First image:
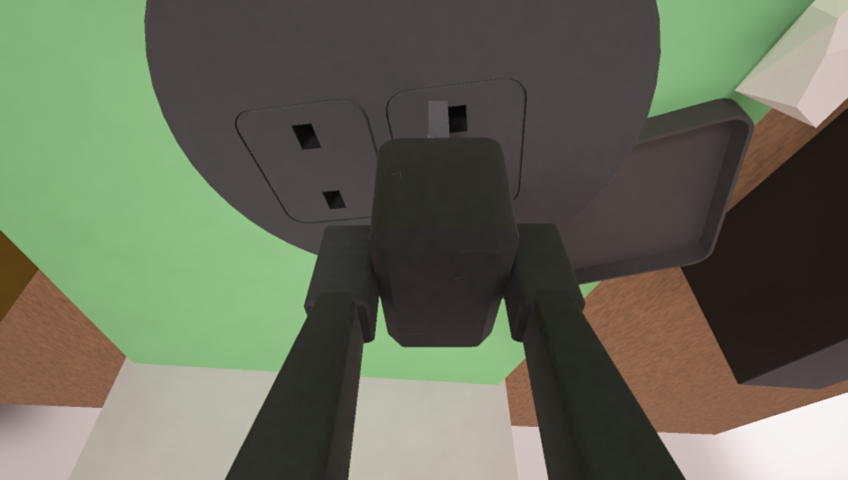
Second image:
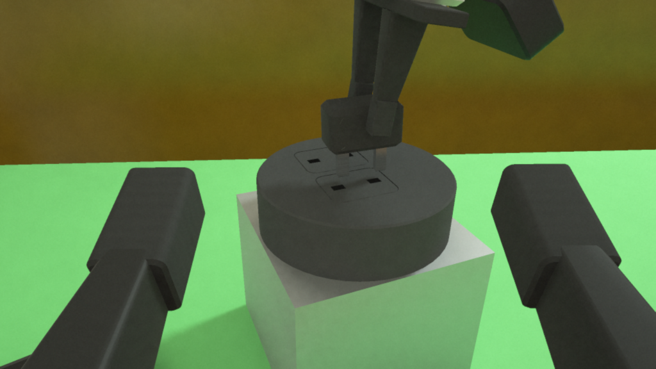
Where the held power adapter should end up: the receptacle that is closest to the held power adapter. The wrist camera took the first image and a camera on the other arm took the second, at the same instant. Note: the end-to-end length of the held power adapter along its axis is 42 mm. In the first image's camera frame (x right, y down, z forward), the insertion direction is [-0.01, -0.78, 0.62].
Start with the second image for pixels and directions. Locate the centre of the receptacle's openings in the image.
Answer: (356,184)
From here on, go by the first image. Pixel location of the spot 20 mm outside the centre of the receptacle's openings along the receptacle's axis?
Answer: (464,214)
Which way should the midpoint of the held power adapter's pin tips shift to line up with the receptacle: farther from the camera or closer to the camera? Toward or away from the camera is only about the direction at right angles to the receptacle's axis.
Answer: farther
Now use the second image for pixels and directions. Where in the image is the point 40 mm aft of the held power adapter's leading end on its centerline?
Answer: (361,104)
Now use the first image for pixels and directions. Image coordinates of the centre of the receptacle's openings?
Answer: (459,156)
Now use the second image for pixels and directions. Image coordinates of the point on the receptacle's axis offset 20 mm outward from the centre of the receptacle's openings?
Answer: (357,151)
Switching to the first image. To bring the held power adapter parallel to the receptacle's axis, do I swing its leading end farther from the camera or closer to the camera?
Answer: farther
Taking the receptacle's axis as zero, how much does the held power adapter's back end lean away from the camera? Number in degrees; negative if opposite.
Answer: 2.1
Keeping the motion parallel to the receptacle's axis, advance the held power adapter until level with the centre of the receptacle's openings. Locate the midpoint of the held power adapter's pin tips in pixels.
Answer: (436,141)
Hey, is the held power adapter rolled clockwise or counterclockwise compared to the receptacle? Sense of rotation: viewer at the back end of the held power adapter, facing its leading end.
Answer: clockwise
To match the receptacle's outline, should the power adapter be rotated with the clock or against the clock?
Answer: against
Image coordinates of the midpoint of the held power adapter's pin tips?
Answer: (436,151)
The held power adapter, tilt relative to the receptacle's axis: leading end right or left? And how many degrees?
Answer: right, 0.5°
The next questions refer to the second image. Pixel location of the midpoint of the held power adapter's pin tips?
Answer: (361,172)
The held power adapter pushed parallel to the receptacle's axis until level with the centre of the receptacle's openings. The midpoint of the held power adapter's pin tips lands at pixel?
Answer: (360,178)
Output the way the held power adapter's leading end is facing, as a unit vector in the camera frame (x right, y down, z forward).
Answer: [0.03, 0.88, 0.48]
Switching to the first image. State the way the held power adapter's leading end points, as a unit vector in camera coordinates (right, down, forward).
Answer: [0.00, -0.80, 0.59]
